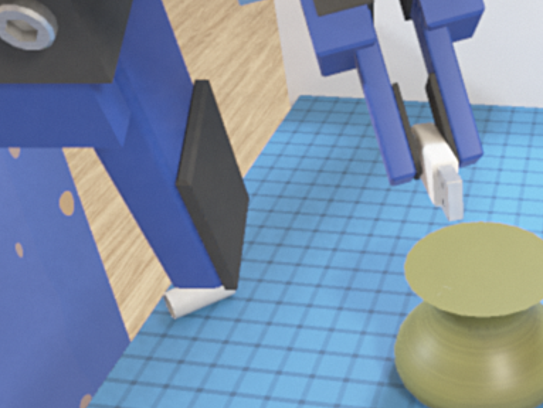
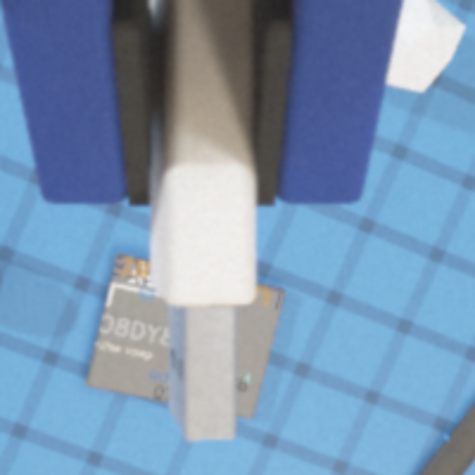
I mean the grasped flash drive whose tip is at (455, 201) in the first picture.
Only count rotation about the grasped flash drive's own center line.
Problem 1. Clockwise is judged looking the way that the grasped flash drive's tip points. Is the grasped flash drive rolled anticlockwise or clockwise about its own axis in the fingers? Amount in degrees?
anticlockwise, 8 deg
